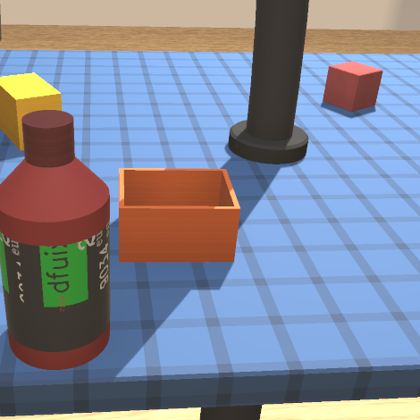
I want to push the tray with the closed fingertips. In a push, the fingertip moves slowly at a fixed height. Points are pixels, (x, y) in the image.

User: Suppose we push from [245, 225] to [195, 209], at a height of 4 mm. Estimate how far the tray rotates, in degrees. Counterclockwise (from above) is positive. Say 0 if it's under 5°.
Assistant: 29

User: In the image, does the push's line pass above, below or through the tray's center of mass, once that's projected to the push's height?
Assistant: Above it

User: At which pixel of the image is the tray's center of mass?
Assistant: [174, 218]
